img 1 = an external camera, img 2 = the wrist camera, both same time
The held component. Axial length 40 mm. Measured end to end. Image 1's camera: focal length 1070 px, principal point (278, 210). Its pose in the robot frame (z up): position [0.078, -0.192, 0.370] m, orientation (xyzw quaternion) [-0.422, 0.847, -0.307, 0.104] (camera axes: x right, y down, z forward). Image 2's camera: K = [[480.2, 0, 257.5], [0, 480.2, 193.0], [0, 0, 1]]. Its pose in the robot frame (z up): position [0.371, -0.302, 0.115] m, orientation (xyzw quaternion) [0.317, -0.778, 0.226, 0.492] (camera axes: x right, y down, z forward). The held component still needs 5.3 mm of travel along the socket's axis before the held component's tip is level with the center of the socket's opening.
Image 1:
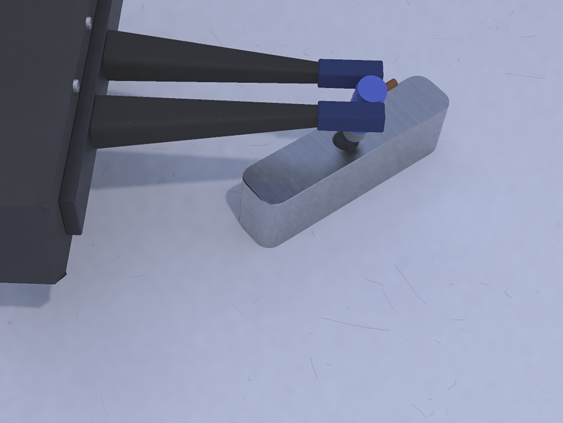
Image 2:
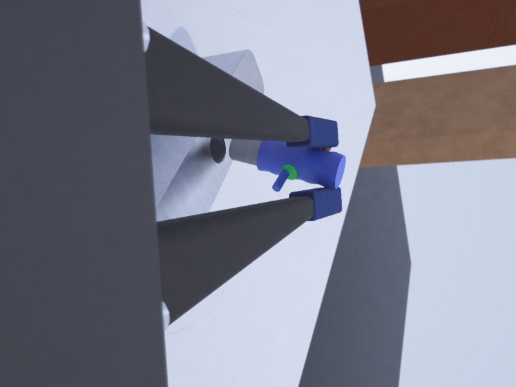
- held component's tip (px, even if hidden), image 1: (354, 132)
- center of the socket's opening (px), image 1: (345, 140)
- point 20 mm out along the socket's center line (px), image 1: (352, 107)
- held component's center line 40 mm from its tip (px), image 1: (372, 88)
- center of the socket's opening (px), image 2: (218, 147)
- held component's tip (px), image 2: (234, 146)
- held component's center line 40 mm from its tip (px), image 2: (339, 172)
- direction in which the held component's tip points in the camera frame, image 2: [-0.91, -0.25, 0.35]
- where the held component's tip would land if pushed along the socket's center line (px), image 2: (221, 147)
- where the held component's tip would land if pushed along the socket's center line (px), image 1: (352, 140)

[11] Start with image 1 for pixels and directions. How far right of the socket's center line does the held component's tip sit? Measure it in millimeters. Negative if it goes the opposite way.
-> 2.8

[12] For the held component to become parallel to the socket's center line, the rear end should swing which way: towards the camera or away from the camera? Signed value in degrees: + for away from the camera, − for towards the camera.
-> 16.3

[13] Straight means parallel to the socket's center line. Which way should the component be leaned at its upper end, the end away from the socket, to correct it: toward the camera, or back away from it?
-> Back away from it
